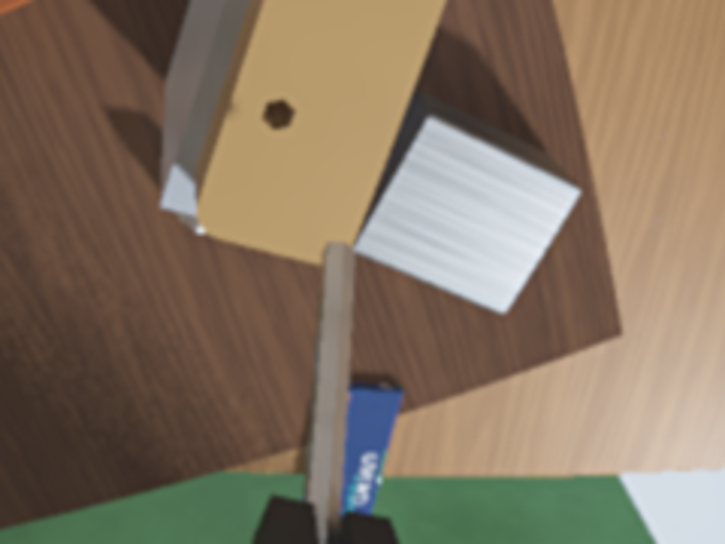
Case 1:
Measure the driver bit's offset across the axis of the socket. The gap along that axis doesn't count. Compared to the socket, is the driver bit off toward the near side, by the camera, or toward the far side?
Toward the far side, 20.0 mm.
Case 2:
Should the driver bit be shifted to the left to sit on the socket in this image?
Yes
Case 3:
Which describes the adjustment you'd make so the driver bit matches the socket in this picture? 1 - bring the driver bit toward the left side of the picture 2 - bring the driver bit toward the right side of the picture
1
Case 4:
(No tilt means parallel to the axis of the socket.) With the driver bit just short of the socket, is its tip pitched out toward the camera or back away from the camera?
Out toward the camera
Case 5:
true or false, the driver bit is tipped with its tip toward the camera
true
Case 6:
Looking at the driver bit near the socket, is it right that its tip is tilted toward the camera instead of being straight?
Yes
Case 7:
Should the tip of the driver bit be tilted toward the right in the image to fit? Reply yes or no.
no
